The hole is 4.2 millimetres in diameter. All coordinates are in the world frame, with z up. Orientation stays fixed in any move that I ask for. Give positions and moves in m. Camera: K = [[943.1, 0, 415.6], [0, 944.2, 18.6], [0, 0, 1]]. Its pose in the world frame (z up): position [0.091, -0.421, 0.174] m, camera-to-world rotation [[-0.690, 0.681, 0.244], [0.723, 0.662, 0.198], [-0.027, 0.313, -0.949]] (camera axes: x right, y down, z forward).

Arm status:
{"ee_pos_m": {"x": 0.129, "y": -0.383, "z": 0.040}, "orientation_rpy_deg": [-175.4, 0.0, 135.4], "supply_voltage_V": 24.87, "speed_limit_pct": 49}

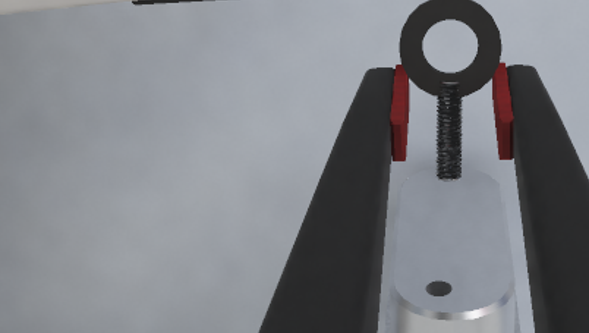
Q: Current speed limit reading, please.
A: 49%
